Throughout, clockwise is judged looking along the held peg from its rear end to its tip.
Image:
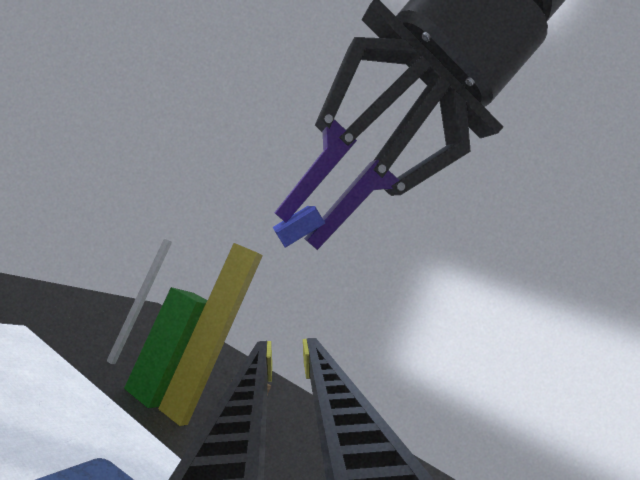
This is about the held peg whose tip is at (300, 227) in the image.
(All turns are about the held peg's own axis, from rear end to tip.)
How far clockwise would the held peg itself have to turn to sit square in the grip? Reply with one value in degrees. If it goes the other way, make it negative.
18
